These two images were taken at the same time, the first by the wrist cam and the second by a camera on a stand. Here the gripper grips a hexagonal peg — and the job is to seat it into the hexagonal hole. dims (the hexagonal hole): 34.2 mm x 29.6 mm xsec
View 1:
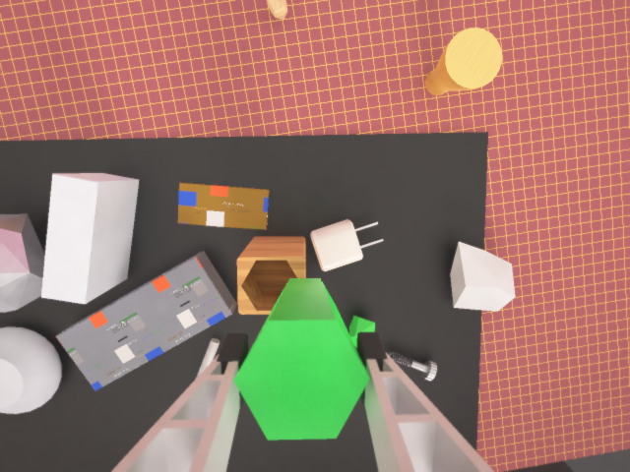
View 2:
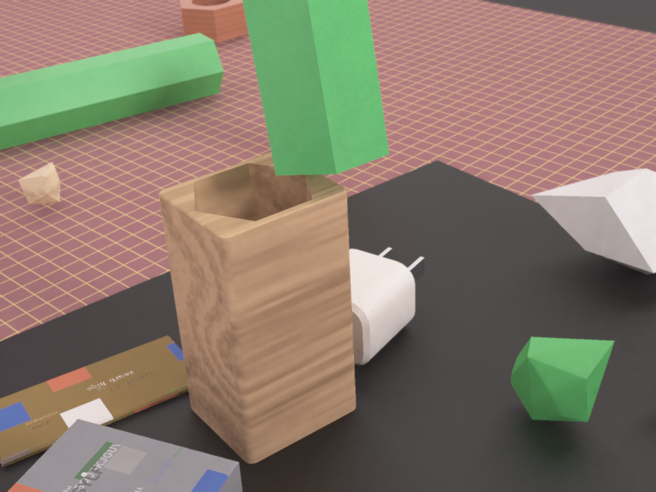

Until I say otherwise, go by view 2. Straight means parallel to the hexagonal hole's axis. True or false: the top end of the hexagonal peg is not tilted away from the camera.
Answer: False
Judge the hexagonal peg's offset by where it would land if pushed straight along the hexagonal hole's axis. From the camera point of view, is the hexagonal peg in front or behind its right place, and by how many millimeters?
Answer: Behind, 3.0 mm
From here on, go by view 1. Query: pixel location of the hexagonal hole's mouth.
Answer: x=271, y=285
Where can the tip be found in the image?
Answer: x=305, y=304
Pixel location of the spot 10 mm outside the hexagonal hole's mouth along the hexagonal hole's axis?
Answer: x=270, y=290
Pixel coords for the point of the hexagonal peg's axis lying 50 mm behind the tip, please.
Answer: x=304, y=321
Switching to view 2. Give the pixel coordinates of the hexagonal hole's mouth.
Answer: x=251, y=190
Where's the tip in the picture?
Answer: x=329, y=155
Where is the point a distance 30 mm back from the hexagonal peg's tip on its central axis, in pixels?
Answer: x=309, y=40
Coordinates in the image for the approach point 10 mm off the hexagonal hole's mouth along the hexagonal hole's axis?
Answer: x=248, y=155
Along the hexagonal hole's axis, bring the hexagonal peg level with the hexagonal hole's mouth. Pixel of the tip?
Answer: x=330, y=179
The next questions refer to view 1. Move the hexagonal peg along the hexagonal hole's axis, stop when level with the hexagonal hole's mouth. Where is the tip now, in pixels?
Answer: x=305, y=300
